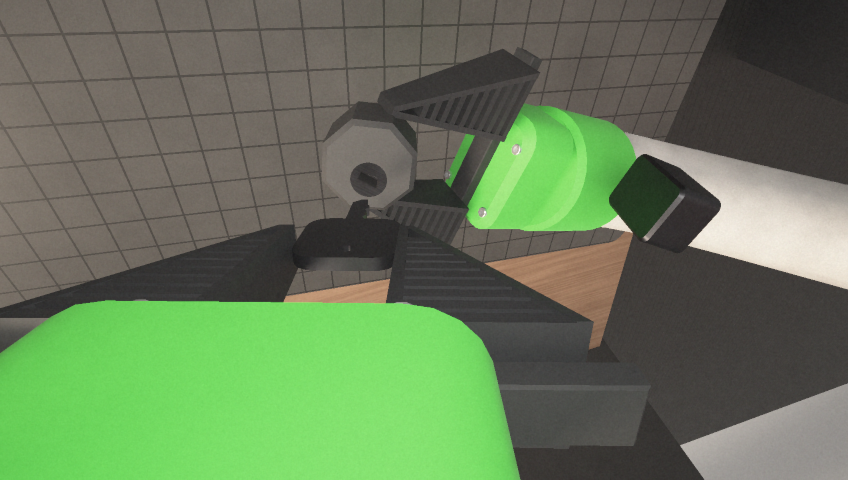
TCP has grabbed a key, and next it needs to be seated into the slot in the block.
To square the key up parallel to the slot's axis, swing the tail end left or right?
right
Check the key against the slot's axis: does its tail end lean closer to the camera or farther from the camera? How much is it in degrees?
closer, 6°
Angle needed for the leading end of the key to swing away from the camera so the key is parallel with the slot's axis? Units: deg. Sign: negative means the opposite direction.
-6
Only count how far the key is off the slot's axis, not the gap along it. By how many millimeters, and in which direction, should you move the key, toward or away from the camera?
5.1 mm toward the camera
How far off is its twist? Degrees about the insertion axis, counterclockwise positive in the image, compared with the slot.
+28
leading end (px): [364, 203]
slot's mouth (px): [368, 180]
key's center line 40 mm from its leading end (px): [347, 250]
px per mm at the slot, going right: 2.8
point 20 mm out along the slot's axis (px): [364, 203]
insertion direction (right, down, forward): [-0.05, -0.50, 0.87]
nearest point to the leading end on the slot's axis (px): [366, 190]
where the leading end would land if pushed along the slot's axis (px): [366, 192]
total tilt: 7°
